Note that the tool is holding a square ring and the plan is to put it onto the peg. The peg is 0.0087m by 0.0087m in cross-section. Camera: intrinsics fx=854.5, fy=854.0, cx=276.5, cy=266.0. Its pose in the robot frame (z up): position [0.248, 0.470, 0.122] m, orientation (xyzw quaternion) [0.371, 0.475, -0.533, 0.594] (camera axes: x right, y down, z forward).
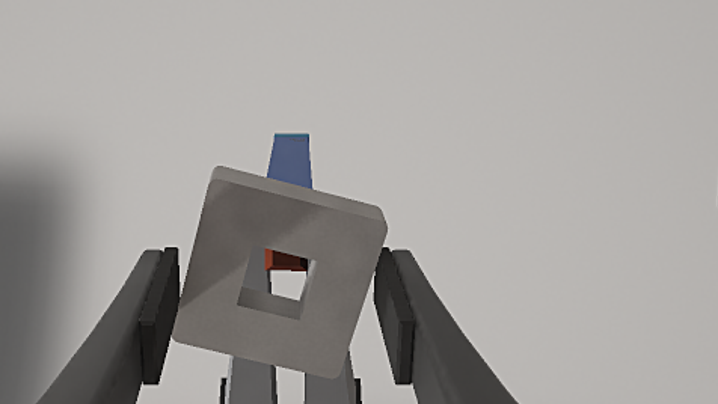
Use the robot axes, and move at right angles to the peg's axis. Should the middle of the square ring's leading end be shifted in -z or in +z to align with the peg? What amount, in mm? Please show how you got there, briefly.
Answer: Move right ≈ 1.6 mm, along [0.05, -0.26, -0.96]
Move away from the camera ≈ 0.2 mm, along [0.99, -0.10, 0.07]
z: 1.6 × -0.96 + 0.2 × 0.07 = -1.5 mm
Answer: 1.5 mm -z
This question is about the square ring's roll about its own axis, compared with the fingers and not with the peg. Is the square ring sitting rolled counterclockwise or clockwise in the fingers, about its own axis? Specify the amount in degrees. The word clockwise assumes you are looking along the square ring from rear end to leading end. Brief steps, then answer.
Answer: Across its leading end, its midline runs from (193, 244) to (358, 285)
Square in the fingers, that would run from (191, 265) to (362, 265)
So it's rolled about 15° clockwise
Answer: 15 degrees clockwise
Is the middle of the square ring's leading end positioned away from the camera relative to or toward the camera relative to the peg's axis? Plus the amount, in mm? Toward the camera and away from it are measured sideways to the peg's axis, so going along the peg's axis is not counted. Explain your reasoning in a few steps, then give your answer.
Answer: Leading end at (277, 265), peg at (286, 252)
Gap along the axis ≈ 10.2 mm
Pushed straight on, it lands at (278, 250)
Its miss has a component of 0.9 px toward the camera
Scale that way ≈ 4.84 px/mm
Offset = 0.9 / 4.84 = 0.2 mm
Answer: 0.2 mm toward
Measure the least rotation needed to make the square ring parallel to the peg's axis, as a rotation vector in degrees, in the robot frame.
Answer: [1, 1, 5]
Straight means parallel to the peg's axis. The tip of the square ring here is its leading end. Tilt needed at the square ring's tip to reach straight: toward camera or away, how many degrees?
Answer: Away, 5°
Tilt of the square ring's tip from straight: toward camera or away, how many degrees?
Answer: Toward, 5°
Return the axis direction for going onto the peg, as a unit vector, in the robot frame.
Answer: [-0.11, -0.96, 0.26]
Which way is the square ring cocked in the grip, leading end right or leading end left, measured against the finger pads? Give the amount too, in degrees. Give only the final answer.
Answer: 0 degrees
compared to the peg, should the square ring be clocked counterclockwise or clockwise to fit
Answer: counterclockwise
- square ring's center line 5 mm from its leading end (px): (277, 275)
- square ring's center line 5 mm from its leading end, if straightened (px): (276, 272)
